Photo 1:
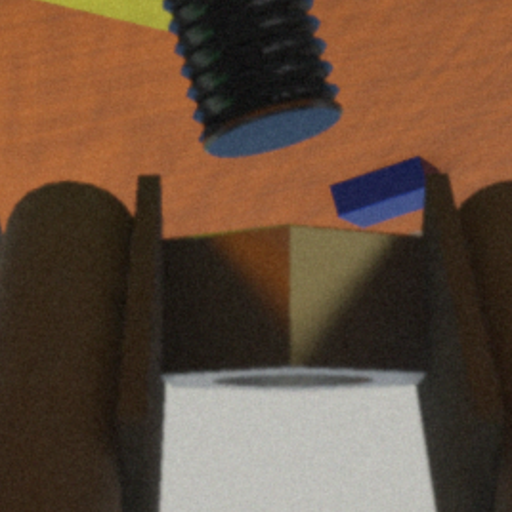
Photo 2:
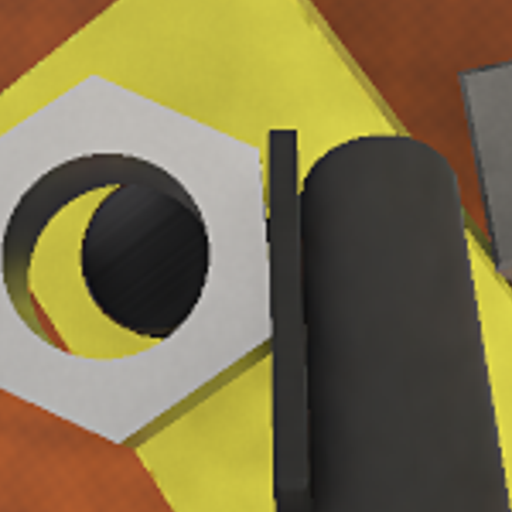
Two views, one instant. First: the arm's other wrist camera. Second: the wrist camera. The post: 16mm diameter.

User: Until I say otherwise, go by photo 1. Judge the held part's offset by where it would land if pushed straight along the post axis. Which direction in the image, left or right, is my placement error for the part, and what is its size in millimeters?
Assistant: Left, 1 mm
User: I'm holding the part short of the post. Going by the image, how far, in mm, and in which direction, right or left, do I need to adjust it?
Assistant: 1 mm, right
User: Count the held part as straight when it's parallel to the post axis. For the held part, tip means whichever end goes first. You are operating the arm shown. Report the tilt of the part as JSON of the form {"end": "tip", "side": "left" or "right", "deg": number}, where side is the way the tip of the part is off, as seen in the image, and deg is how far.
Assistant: {"end": "tip", "side": "right", "deg": 15}
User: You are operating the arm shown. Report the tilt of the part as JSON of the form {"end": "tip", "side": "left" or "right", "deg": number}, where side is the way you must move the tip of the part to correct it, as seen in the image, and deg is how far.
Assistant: {"end": "tip", "side": "left", "deg": 15}
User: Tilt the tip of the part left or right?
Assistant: Left
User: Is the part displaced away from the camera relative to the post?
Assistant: No
